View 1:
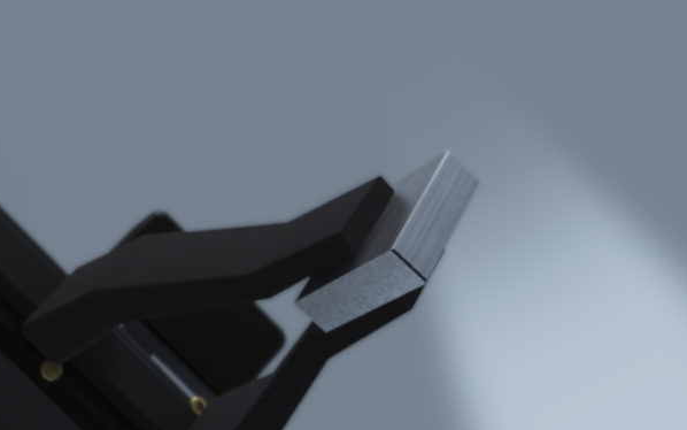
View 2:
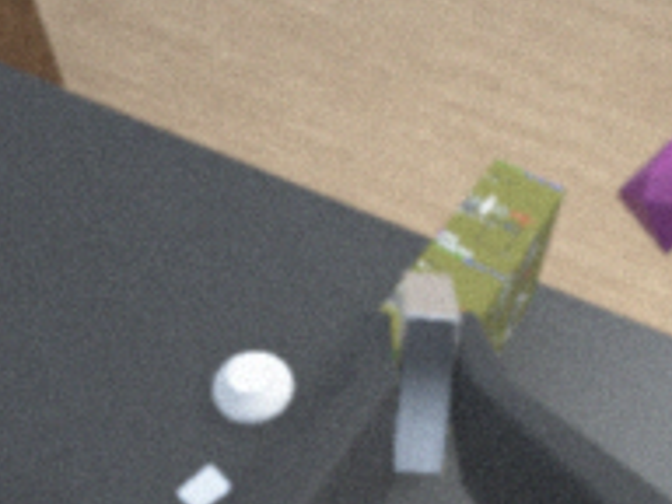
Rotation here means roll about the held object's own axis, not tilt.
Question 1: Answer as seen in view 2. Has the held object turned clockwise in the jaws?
yes
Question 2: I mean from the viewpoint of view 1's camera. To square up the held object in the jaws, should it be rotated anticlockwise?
no
